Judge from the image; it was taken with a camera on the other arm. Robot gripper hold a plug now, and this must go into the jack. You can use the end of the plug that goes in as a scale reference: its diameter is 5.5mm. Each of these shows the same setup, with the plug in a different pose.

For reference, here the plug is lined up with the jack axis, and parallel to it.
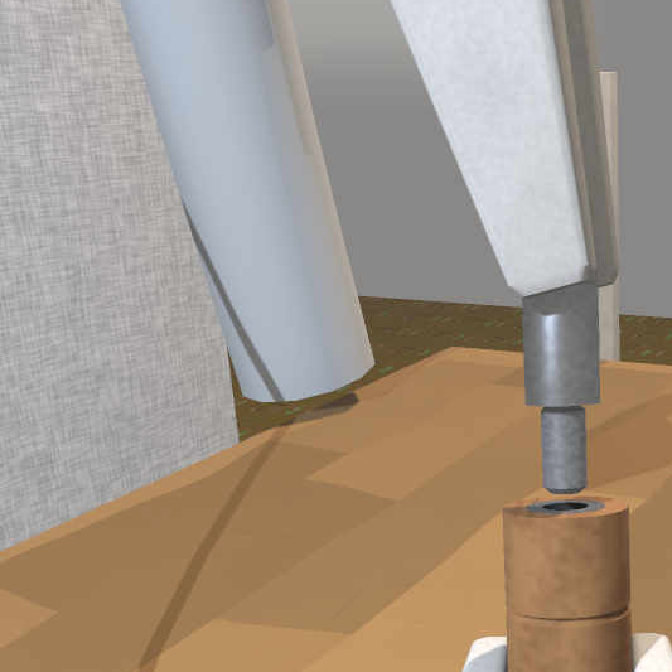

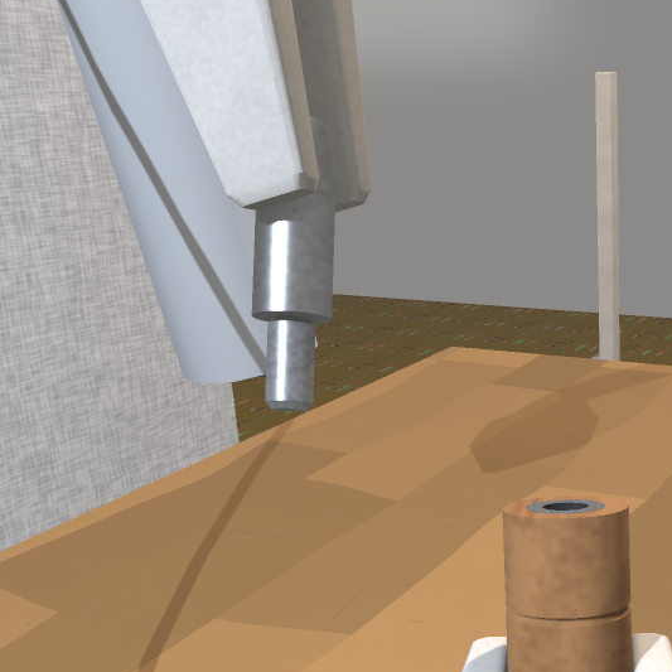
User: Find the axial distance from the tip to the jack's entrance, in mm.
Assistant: 13.2 mm

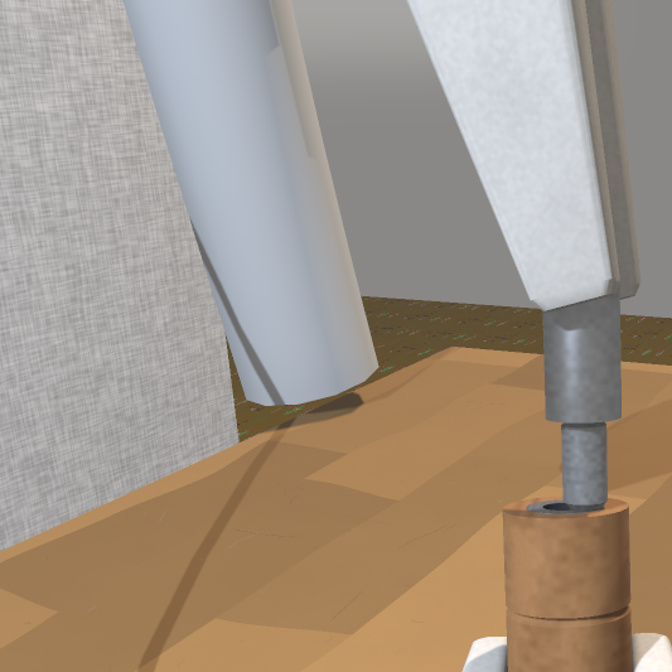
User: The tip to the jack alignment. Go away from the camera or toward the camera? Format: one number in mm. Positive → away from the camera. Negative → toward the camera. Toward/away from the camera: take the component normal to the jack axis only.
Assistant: +1.9
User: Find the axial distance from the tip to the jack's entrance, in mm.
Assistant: 0.2 mm

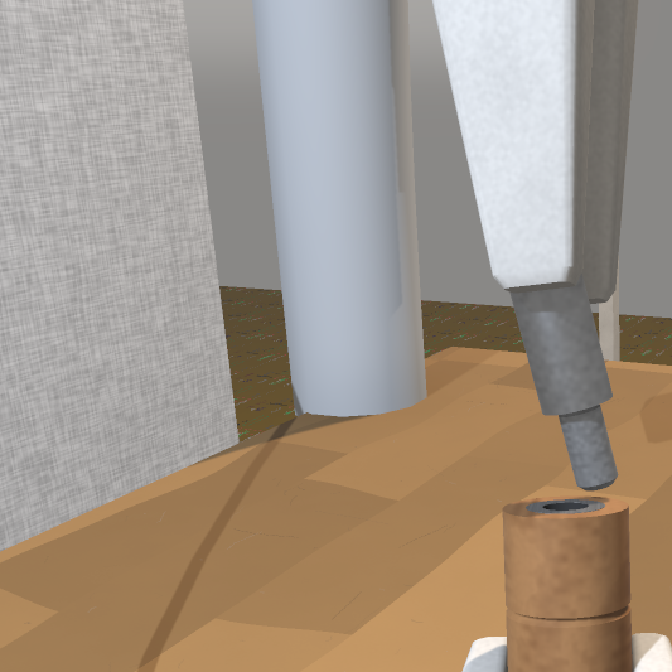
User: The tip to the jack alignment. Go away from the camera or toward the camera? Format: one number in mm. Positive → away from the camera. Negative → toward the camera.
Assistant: -5.0
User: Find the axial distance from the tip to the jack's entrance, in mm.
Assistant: 1.7 mm

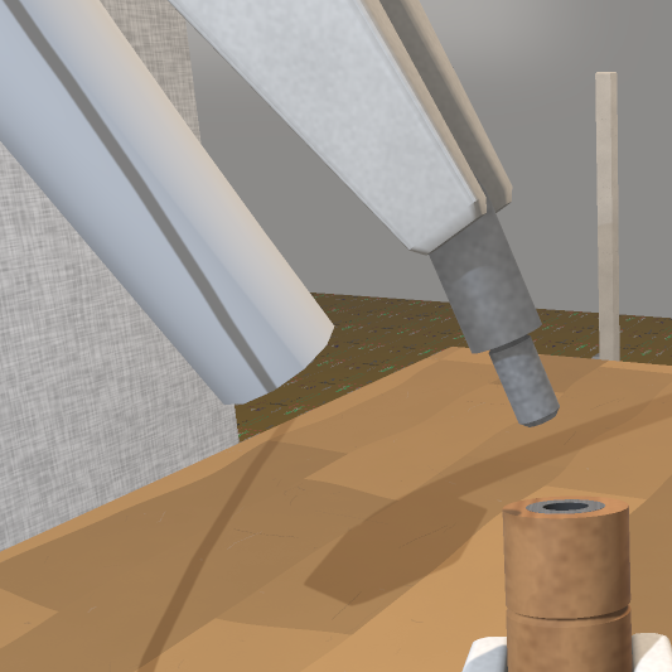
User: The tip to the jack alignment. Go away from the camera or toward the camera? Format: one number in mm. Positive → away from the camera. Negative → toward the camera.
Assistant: -0.5
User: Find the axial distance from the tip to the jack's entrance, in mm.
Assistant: 10.8 mm

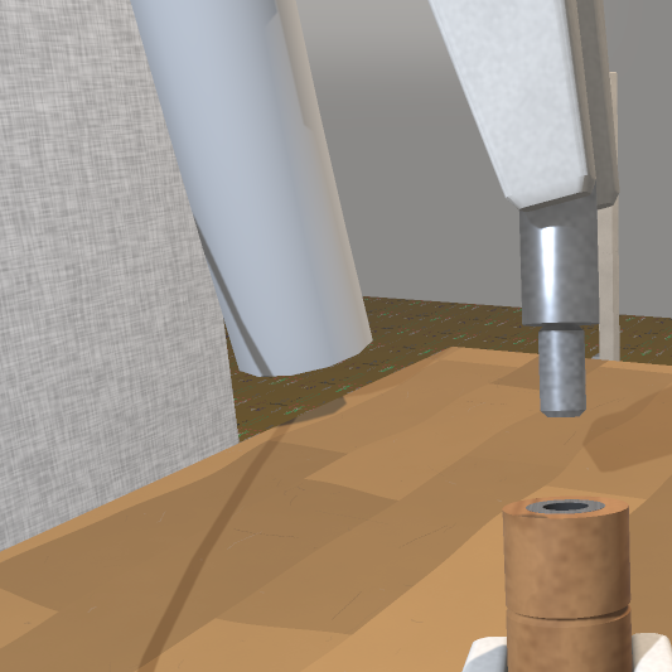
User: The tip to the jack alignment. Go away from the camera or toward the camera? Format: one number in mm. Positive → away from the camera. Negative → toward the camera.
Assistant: +3.7
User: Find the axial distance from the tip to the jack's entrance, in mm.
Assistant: 11.5 mm

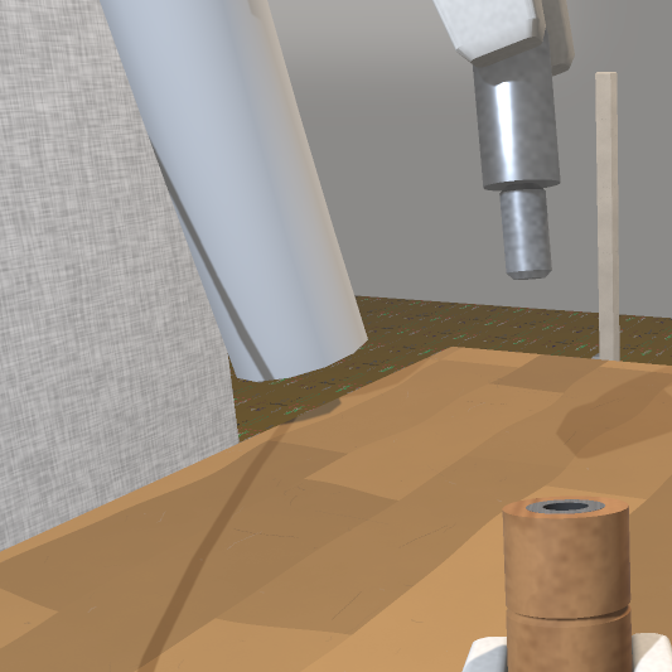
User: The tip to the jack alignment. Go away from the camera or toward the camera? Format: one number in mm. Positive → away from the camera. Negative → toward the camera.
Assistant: +1.2
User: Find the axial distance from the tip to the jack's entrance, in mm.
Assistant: 28.0 mm

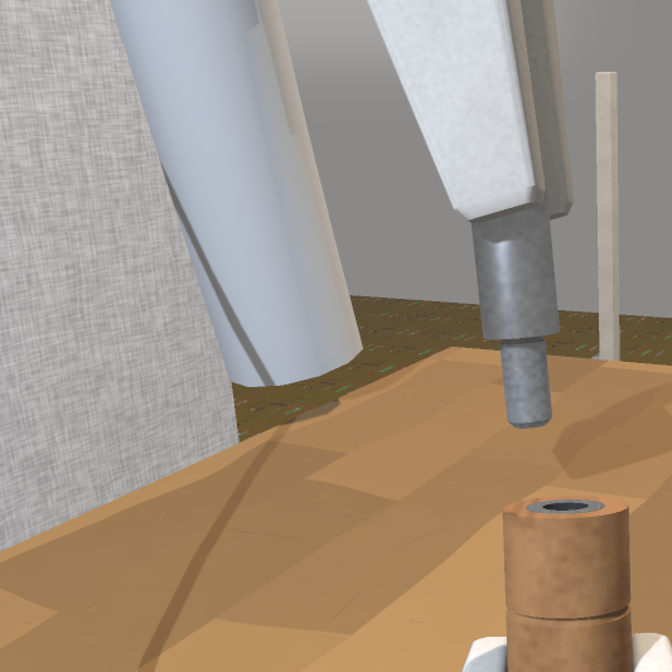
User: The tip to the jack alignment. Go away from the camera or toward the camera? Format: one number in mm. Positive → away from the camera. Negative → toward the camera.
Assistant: +1.4
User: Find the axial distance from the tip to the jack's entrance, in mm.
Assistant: 10.4 mm
